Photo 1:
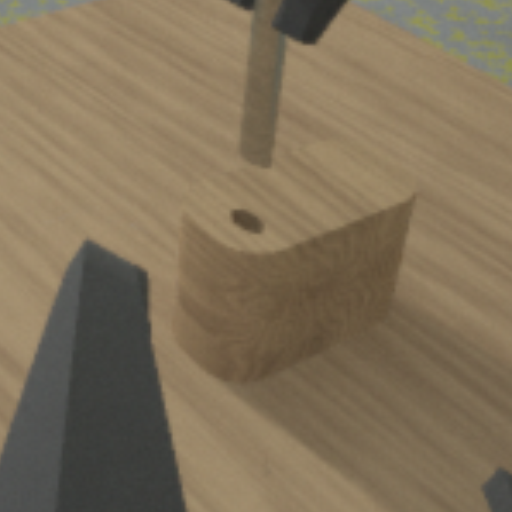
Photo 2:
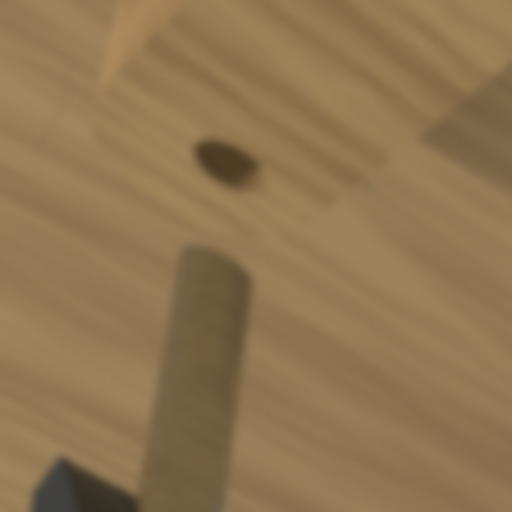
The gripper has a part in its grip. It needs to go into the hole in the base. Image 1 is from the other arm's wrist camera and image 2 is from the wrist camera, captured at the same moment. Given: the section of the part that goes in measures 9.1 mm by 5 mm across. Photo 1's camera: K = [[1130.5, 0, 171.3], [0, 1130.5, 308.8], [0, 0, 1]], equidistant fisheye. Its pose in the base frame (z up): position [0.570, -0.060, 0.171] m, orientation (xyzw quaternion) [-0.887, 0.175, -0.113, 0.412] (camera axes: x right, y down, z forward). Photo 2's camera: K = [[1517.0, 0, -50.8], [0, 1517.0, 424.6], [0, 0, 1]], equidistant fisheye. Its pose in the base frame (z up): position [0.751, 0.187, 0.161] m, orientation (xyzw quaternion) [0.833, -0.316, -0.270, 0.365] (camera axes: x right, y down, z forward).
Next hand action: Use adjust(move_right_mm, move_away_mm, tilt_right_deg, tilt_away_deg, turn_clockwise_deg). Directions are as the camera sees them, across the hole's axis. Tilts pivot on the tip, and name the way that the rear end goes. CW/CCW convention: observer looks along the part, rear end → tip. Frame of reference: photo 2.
adjust(0.0, 0.0, 0, 0, 0)
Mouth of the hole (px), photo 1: (247, 220)
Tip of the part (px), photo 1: (254, 157)
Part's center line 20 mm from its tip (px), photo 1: (264, 69)
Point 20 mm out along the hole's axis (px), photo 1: (256, 139)
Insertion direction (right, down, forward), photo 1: [-0.06, 0.77, 0.64]
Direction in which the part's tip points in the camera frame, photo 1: [-0.06, 0.77, 0.64]
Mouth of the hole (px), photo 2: (231, 166)
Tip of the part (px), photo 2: (216, 269)
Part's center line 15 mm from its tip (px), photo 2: (200, 380)
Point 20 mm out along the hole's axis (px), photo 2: (212, 298)
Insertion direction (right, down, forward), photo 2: [0.22, -0.78, 0.59]
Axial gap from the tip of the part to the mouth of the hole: 15.9 mm
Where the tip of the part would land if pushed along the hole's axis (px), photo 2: (231, 166)
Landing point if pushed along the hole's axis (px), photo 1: (247, 220)

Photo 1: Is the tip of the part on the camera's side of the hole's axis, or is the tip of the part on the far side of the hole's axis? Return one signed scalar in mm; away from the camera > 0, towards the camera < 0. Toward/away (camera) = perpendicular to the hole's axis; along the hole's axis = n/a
0.0
